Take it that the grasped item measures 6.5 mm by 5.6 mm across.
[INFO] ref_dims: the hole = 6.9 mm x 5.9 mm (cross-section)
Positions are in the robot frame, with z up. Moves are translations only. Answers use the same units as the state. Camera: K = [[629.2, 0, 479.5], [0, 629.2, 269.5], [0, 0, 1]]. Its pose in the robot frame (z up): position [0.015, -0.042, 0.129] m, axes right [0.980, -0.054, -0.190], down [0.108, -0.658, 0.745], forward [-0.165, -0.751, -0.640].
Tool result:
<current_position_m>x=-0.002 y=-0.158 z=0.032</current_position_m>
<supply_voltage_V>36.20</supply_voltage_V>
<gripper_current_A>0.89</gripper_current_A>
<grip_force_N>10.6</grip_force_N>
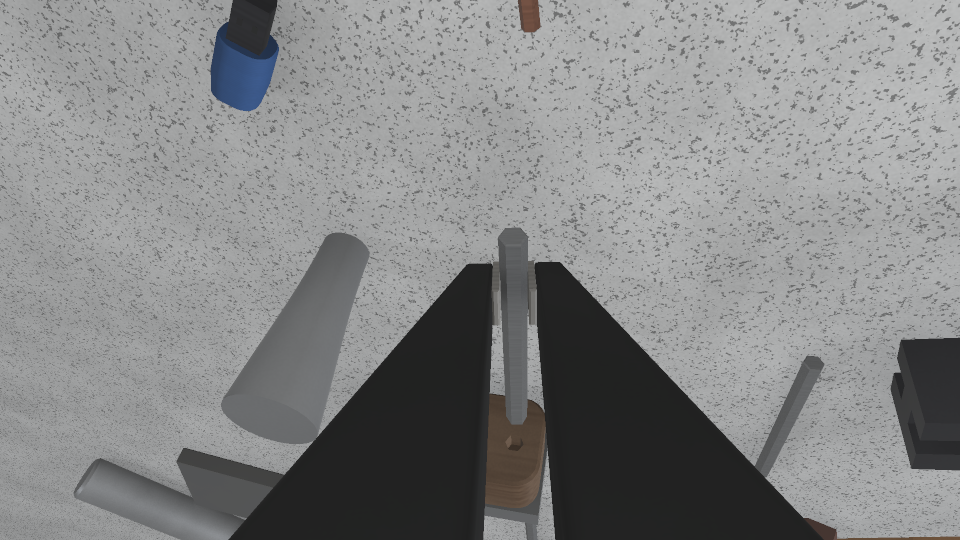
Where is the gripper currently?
x=-0.002 y=-0.158 z=0.032
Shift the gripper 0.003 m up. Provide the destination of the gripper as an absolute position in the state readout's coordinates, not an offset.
x=-0.002 y=-0.158 z=0.035
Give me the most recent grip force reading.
10.6 N
